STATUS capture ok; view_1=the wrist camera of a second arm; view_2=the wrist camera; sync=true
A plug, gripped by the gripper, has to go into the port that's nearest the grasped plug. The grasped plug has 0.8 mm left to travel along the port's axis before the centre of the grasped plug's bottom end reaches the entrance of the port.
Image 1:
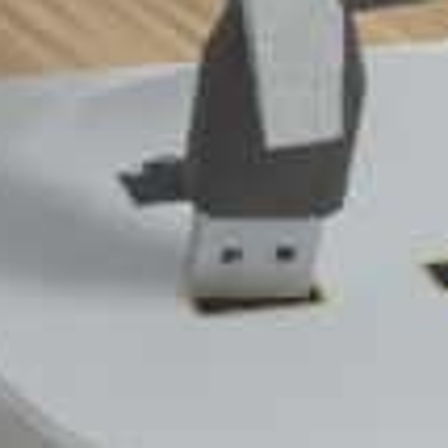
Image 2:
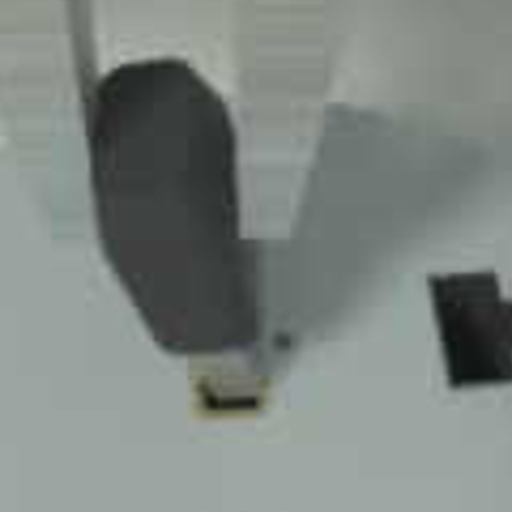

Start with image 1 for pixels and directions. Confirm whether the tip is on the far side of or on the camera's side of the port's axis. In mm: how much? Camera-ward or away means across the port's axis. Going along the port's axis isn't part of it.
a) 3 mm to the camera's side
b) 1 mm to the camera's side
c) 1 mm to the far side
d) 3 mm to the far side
c
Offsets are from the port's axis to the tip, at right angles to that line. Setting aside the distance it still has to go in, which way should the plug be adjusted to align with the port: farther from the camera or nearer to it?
Nearer
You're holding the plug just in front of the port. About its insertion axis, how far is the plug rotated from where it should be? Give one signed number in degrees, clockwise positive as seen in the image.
+7°
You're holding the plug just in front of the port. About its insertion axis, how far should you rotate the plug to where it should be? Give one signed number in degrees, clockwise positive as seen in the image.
-7°
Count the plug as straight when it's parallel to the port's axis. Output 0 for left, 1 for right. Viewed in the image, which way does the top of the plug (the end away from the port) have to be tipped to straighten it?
0
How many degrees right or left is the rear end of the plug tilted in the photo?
4° right.
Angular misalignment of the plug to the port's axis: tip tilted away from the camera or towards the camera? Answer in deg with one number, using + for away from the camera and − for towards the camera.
13
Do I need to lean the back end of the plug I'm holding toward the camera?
No.
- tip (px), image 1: (246, 283)
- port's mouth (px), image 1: (255, 295)
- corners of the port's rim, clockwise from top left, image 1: (184, 289), (307, 276), (325, 302), (201, 315)
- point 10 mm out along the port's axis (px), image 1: (261, 203)
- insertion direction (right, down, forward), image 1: [-0.06, 0.95, 0.30]
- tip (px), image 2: (238, 338)
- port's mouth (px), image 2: (225, 348)
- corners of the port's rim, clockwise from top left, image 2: (190, 290), (245, 286), (261, 408), (204, 413)
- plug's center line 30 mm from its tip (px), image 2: (153, 150)
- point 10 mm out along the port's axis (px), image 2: (229, 293)
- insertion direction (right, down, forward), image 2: [-0.06, 0.46, 0.89]
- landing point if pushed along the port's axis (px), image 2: (237, 342)
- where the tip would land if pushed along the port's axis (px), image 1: (246, 290)
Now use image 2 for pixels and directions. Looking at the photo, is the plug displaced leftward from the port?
No
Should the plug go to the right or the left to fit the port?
It should go to the left.
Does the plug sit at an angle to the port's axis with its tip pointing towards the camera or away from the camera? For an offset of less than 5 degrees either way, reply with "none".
none
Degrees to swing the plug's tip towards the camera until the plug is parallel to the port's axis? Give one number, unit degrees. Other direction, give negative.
2
